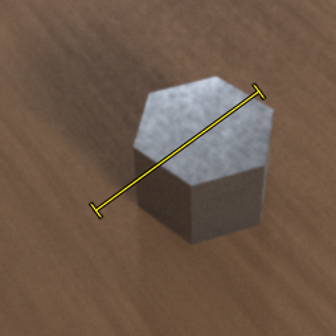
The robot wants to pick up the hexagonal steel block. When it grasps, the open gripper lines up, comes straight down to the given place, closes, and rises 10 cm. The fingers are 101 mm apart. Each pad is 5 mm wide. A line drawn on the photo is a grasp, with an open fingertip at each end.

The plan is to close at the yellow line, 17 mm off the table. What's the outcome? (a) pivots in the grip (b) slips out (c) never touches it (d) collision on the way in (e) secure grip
e
